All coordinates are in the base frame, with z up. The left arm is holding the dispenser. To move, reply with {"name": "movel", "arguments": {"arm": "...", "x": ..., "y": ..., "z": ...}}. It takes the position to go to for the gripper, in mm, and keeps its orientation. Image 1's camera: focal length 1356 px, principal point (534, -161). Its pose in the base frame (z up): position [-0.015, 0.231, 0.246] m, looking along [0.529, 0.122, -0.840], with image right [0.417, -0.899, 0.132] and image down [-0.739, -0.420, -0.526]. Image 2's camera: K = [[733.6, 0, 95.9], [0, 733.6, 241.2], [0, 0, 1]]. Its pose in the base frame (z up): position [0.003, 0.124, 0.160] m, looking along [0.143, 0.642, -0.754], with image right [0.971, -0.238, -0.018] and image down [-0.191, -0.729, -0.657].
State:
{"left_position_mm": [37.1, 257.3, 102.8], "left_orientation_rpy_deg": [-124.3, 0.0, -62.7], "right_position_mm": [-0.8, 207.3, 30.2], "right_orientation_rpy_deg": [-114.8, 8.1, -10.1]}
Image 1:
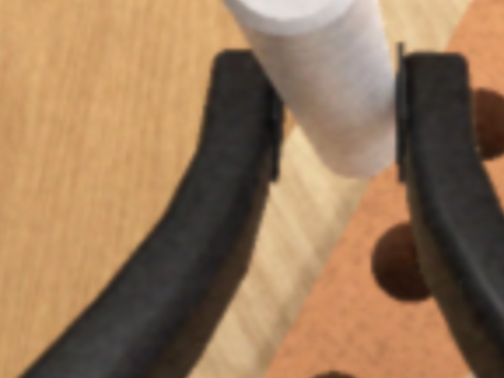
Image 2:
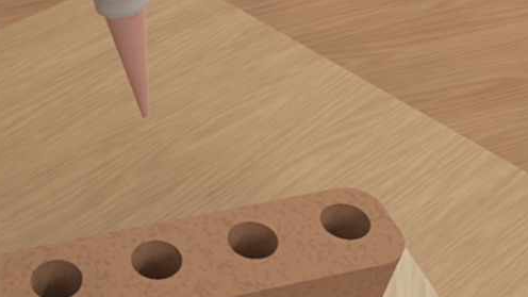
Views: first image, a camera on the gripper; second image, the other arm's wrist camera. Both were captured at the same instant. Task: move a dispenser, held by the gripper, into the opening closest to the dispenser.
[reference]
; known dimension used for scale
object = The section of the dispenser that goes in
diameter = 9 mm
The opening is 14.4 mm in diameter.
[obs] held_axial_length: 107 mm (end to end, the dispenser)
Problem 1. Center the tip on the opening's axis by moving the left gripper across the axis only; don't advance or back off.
{"name": "movel", "arguments": {"arm": "left", "x": 39.5, "y": 249.3, "z": 102.8}}
